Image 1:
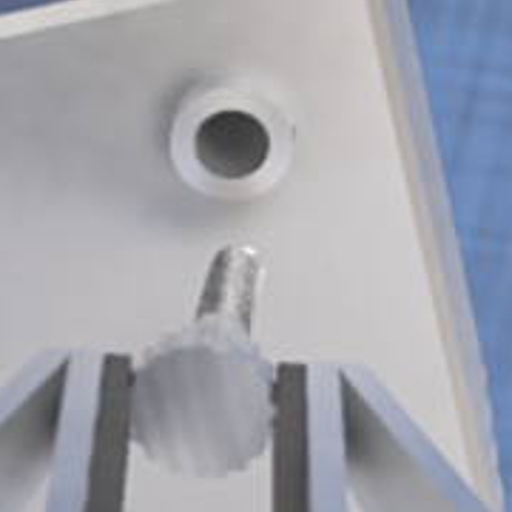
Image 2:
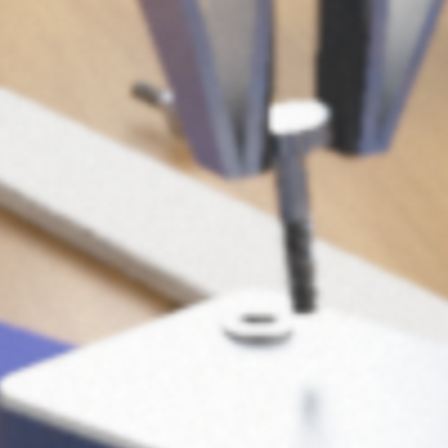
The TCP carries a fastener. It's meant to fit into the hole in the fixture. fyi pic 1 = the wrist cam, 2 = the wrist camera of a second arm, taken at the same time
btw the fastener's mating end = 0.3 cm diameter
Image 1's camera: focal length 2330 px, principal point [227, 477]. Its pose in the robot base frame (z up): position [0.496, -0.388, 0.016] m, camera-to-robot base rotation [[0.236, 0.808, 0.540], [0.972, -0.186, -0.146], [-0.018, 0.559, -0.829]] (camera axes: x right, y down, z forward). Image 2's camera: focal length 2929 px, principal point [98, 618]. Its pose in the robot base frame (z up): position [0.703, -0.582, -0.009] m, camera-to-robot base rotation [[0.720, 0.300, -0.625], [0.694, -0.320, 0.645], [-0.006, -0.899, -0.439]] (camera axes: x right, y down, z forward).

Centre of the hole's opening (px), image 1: [231, 144]
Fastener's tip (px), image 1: [237, 269]
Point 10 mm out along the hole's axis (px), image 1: [228, 234]
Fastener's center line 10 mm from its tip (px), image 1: [216, 351]
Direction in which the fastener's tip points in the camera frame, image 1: [0.11, -0.48, 0.87]
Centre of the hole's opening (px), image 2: [258, 318]
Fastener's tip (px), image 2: [305, 313]
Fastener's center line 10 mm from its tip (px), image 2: [293, 198]
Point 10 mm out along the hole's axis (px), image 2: [260, 206]
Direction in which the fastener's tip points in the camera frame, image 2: [0.13, 0.90, 0.41]
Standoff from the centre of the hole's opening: 2.3 mm
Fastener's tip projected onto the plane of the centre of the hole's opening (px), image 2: [304, 339]
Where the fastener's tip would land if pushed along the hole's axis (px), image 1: [237, 249]
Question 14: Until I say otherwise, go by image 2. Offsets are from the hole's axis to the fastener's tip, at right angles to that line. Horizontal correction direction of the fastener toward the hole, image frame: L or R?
L
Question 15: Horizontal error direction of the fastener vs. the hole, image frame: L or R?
R
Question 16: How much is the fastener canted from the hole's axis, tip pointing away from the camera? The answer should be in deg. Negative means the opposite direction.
-1
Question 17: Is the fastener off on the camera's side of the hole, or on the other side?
the camera's side
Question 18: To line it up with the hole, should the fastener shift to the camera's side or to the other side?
the other side
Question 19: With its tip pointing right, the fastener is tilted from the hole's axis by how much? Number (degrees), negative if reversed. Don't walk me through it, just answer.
7
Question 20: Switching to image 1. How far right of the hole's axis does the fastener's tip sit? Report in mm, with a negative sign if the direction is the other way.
0.5
